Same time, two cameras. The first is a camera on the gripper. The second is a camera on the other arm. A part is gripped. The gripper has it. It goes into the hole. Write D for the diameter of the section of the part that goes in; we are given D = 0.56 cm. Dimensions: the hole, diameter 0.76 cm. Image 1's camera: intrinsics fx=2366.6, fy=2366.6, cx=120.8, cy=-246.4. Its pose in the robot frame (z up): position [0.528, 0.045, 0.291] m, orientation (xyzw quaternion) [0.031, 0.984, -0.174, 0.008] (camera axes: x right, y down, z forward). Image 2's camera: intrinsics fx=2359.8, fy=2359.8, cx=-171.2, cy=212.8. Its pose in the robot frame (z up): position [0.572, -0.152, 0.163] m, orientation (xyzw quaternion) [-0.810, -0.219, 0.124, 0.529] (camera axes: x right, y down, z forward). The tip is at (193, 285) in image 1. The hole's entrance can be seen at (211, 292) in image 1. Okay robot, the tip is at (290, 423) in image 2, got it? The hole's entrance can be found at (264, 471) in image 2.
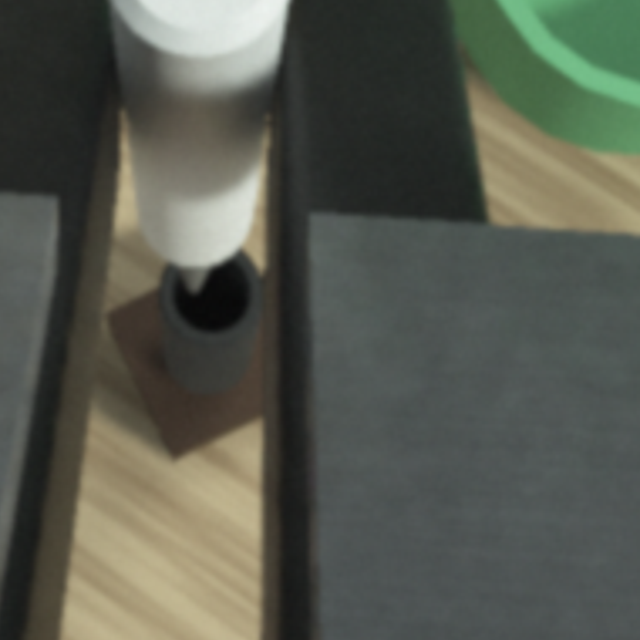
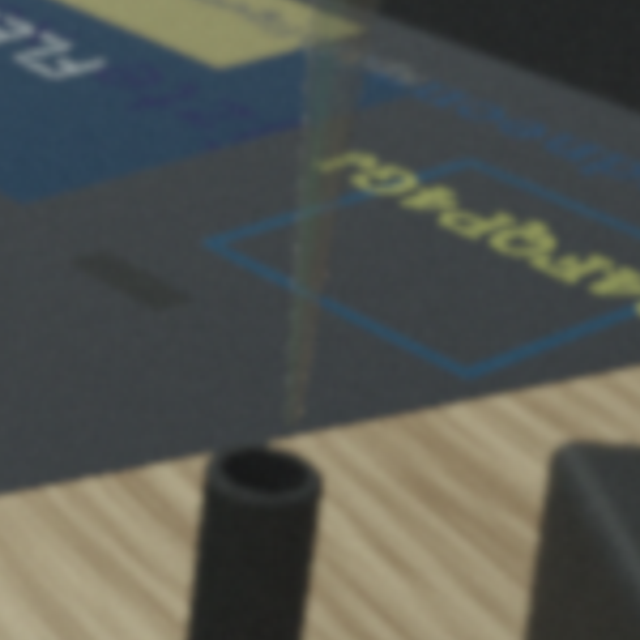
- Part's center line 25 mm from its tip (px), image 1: (194, 246)
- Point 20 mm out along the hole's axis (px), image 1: (213, 263)
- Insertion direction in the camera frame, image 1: [0.03, 0.34, 0.94]
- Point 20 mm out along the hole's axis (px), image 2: (290, 254)
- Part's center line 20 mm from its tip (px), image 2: (318, 202)
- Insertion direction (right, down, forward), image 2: [-0.03, 0.91, 0.41]
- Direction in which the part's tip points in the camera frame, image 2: [-0.03, 0.91, 0.41]
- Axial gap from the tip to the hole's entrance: 0.5 cm
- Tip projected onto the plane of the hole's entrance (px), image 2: (283, 477)
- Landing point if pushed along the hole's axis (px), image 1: (193, 292)
